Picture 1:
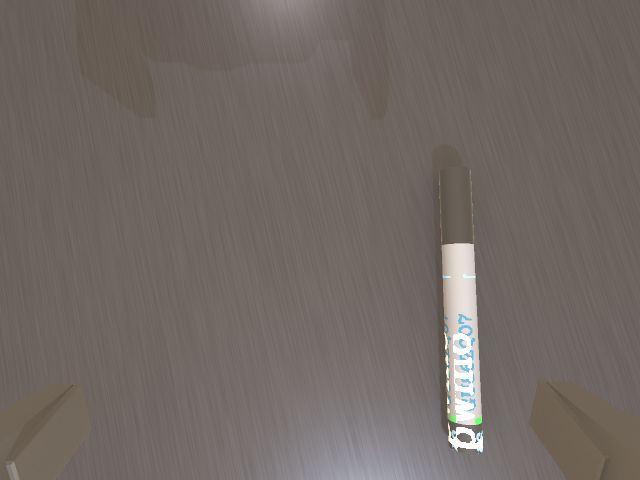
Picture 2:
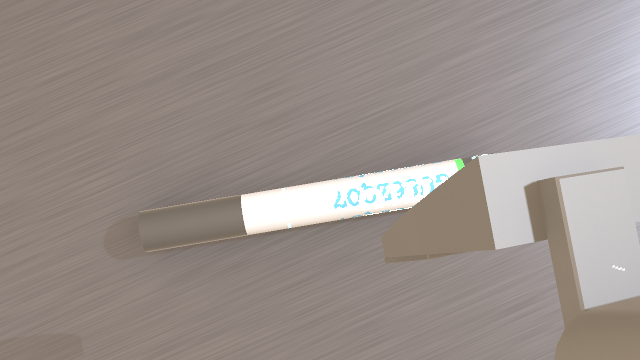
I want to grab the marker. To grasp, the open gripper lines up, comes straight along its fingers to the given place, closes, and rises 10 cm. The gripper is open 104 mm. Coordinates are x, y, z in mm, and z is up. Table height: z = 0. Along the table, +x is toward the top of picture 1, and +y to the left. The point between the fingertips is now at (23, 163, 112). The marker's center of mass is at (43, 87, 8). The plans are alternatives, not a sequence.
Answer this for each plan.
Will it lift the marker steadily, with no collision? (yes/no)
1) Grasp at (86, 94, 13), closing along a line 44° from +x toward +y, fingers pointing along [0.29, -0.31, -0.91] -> no
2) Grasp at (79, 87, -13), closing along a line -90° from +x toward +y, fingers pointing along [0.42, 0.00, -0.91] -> no
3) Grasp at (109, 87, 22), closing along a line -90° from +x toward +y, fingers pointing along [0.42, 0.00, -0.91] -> no
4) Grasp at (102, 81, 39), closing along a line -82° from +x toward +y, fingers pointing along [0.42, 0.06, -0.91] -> no
